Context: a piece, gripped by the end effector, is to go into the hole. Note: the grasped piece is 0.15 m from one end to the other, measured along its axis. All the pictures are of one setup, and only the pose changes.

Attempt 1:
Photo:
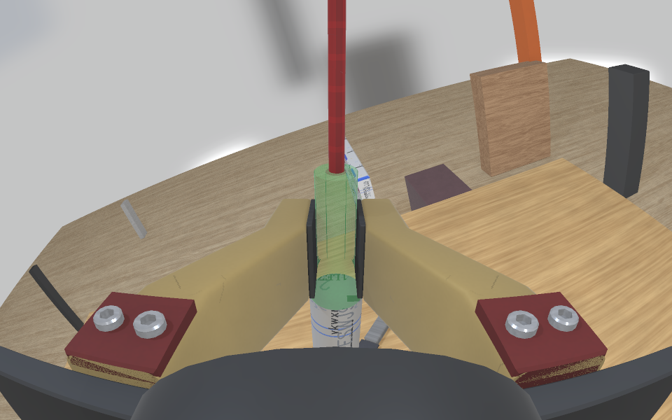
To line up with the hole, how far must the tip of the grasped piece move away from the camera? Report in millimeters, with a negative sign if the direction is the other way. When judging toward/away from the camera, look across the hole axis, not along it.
0
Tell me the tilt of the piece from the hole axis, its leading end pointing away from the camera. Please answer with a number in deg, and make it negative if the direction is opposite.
0
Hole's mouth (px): x=335, y=171

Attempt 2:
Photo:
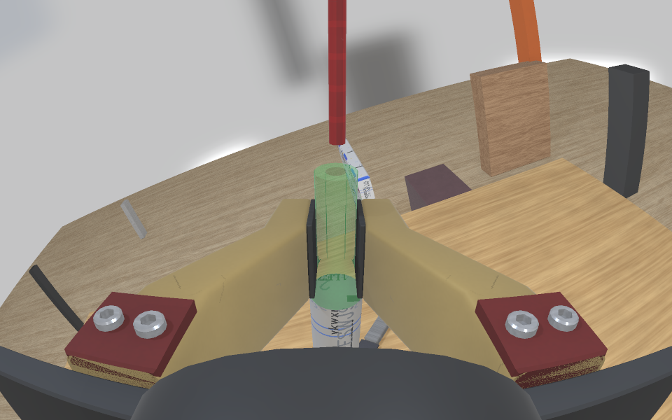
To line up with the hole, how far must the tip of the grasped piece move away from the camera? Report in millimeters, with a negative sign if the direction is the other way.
0
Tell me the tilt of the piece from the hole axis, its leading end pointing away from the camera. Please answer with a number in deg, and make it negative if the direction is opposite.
0
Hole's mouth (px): x=335, y=171

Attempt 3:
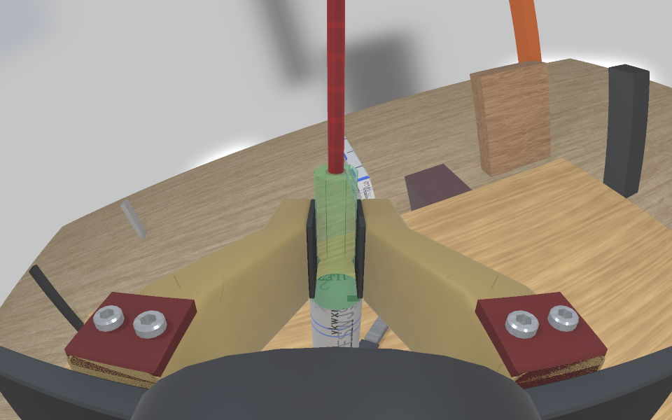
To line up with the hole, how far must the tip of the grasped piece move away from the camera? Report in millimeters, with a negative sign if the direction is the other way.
0
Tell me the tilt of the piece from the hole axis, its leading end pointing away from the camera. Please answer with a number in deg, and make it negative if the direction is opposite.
0
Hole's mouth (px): x=335, y=171

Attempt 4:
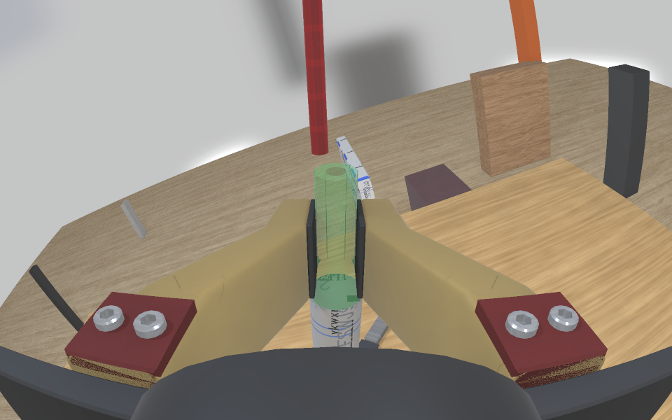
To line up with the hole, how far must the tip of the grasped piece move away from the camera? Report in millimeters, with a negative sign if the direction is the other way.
5
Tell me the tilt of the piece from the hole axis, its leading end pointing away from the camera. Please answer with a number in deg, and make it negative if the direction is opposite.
2
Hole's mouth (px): x=335, y=171

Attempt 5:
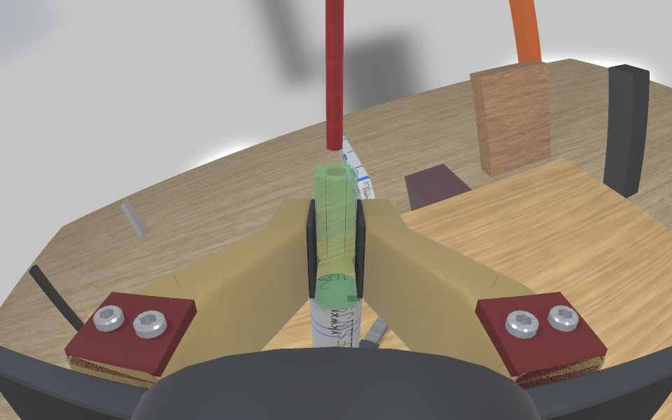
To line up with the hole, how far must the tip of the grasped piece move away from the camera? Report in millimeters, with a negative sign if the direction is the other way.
0
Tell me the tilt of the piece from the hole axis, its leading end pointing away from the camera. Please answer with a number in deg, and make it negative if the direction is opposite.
0
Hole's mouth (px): x=335, y=171

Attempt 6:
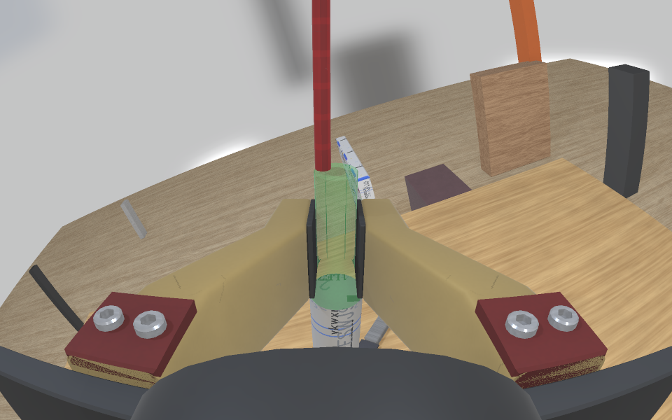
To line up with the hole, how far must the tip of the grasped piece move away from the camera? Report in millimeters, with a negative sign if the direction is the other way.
0
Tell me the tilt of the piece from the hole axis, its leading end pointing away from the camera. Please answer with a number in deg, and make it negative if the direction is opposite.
0
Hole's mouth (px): x=335, y=171

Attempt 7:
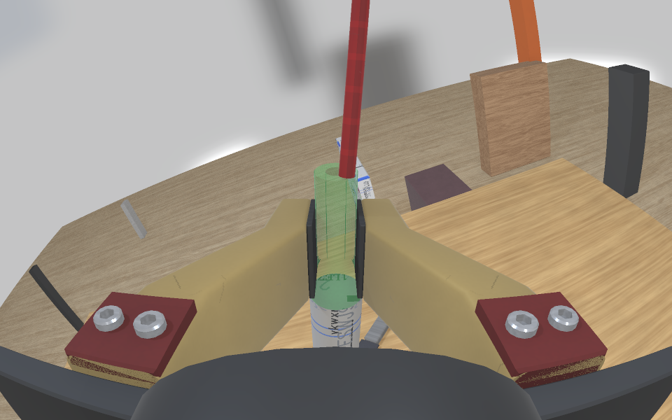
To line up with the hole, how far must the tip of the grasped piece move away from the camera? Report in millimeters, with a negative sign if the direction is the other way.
4
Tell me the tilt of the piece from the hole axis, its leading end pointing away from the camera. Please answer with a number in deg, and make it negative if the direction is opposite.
-6
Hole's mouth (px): x=335, y=171

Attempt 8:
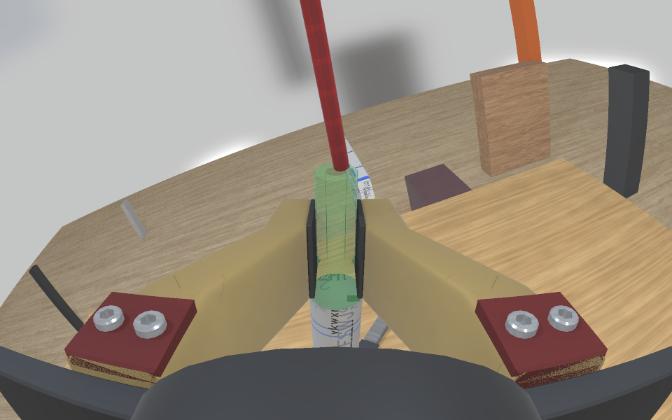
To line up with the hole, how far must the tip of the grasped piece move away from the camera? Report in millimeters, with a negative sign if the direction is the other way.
-1
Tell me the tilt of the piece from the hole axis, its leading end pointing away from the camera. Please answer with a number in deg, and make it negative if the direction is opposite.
12
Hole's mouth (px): x=335, y=171
